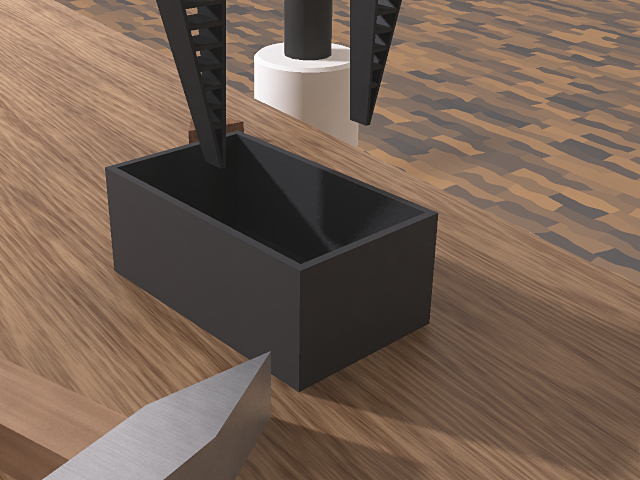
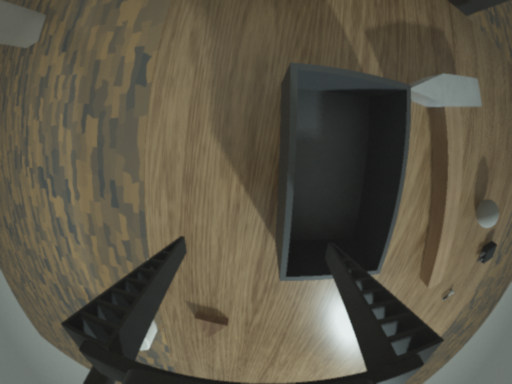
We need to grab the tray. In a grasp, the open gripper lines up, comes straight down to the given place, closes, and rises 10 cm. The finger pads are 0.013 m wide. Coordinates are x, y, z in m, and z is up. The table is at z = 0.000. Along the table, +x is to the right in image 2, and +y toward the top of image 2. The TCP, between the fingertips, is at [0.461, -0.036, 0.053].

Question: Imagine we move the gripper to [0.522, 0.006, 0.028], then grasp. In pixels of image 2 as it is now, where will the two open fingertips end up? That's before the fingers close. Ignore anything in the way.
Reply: [275, 176] and [392, 183]

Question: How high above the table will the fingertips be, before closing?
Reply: 0.028 m

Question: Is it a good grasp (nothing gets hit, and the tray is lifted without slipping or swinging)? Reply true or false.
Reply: true

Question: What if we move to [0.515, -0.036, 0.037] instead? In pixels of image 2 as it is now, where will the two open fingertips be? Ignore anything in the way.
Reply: [264, 236] and [381, 235]

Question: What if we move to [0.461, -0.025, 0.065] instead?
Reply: [177, 238] and [334, 244]
